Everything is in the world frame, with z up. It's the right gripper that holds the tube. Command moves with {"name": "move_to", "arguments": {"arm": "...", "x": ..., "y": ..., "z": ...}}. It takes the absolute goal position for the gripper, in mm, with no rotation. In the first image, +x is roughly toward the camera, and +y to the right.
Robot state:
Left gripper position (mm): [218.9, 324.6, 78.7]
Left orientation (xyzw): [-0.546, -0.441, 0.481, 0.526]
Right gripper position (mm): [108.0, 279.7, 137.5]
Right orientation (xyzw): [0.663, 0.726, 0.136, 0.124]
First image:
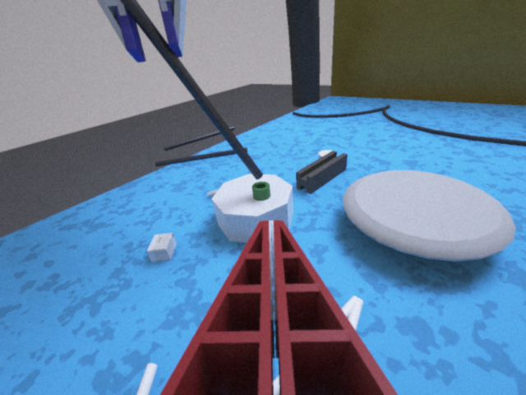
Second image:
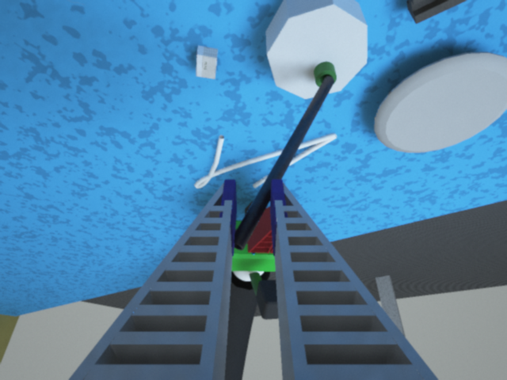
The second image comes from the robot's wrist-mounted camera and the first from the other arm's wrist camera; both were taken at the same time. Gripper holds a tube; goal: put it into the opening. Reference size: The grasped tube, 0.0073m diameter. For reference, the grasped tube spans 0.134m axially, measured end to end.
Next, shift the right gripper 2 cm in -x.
{"name": "move_to", "arguments": {"arm": "right", "x": 88.0, "y": 279.7, "z": 137.5}}
